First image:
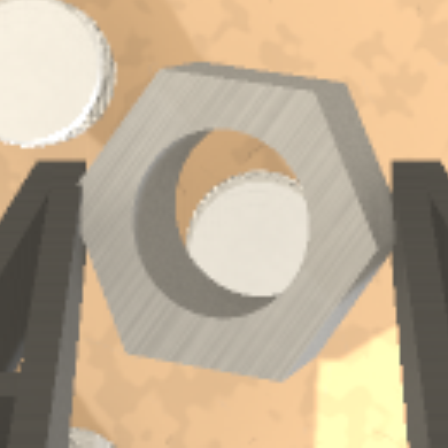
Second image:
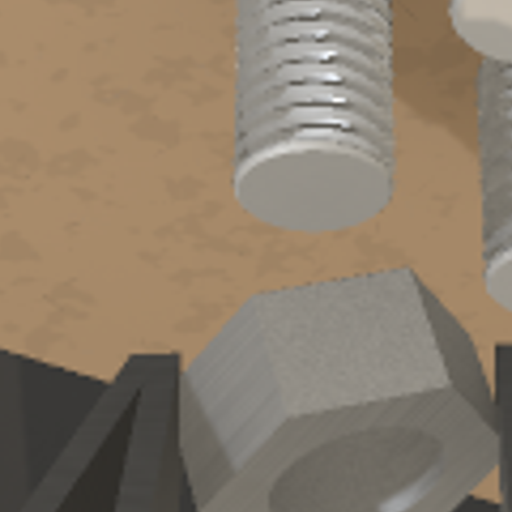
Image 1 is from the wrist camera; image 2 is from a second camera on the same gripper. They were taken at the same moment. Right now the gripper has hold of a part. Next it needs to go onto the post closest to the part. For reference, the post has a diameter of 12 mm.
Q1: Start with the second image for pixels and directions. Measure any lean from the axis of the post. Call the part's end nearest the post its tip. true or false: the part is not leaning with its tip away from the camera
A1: false

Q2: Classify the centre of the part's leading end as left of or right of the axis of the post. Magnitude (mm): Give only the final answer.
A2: 0 mm

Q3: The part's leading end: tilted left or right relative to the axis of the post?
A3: Left

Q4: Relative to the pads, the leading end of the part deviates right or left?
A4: Left

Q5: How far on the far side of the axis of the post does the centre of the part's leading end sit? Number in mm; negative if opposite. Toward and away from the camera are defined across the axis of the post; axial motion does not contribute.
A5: +4

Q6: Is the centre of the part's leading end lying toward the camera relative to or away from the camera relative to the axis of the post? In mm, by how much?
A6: 4 mm away
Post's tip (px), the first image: [260, 255]
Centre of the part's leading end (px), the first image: [257, 206]
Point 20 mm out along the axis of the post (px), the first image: [262, 271]
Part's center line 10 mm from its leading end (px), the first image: [220, 222]
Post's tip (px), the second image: [314, 191]
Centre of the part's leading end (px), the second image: [319, 360]
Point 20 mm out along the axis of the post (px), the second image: [313, 443]
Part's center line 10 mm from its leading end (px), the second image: [357, 479]
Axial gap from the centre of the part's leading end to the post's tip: 11 mm
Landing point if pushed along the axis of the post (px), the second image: [320, 221]
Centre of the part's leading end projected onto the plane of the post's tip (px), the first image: [256, 201]

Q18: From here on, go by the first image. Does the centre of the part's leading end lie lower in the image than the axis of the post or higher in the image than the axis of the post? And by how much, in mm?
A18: 4 mm higher

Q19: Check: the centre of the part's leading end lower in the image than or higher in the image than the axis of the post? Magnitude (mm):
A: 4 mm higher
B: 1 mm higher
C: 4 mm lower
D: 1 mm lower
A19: A

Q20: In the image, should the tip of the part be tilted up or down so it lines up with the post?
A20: down

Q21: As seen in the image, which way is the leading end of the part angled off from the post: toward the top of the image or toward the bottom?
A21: top
